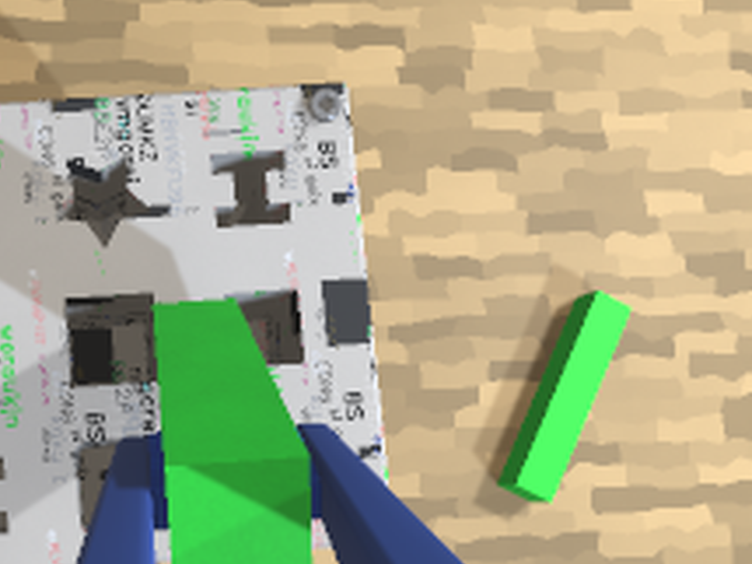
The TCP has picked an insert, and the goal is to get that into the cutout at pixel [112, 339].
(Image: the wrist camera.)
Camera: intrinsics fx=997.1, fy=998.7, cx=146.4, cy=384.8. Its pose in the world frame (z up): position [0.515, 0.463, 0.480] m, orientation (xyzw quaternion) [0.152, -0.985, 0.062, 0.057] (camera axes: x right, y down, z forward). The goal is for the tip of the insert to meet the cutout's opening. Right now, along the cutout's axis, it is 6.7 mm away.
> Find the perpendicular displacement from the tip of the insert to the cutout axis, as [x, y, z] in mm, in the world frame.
[15.7, 3.7, -1.3]
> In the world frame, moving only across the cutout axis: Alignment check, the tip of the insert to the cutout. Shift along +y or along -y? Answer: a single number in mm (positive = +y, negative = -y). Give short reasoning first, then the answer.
Move right ≈ -16.2 mm, along [-0.95, -0.29, 0.08]
Move toward the bottom of the picture ≈ -1.1 mm, along [-0.30, 0.96, -0.01]
y: -16.2 × -0.29 + -1.1 × 0.96 = 3.6 mm
Answer: +3.6
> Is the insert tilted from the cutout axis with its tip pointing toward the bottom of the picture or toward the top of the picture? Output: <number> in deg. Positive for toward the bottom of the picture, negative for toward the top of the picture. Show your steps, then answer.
Tip at [196, 341]
50 mm back along its center line: [215, 424]
If it were straight, that would be at [230, 292]
The difference has a component of 128.9 px toward the bottom of the picture
At about 6.83 px/mm, that's 128.9 / 6.83 = 18.9 mm
Its rear end leans asin(18.9 / 50) = 22° that way, so its tip points toward the top of the picture
Answer: -22
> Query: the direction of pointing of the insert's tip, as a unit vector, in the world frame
[0.01, -0.40, -0.92]
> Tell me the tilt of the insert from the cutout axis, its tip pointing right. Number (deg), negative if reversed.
+2
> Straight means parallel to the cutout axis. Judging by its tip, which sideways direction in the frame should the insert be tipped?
Left
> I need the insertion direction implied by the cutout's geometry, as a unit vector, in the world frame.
[-0.08, -0.03, -1.00]
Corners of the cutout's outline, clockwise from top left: [63, 298], [153, 292], [161, 381], [70, 388]
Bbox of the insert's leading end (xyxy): [152, 298, 238, 383]
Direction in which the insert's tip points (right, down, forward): [-0.01, -0.29, 0.96]
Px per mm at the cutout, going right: 5.0
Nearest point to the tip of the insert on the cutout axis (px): [112, 334]
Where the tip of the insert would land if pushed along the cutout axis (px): [192, 345]
